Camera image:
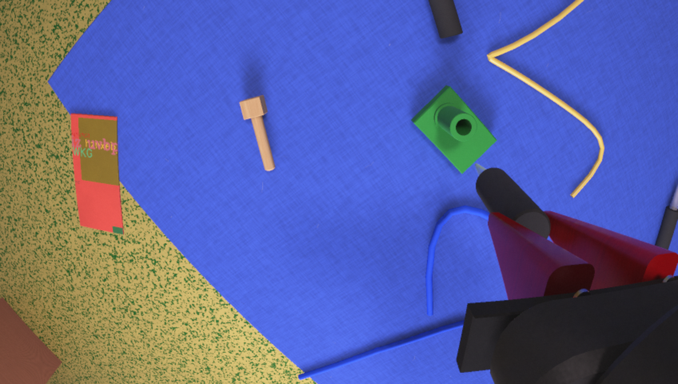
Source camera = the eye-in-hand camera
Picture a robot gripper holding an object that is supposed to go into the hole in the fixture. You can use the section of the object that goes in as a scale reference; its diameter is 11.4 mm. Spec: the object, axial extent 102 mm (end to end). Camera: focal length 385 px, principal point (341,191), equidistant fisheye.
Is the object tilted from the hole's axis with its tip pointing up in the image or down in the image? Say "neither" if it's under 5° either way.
neither

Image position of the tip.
(476,164)

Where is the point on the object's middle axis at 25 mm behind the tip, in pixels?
(485,176)

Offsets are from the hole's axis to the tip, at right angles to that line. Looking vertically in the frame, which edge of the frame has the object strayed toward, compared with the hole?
The bottom edge

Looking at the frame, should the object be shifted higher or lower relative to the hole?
Higher

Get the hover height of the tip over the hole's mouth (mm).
33.3 mm

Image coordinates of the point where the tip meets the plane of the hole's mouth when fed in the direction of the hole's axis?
(462,152)

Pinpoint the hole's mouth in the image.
(463,127)

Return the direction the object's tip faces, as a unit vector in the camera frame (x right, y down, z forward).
[0.10, -0.33, 0.94]
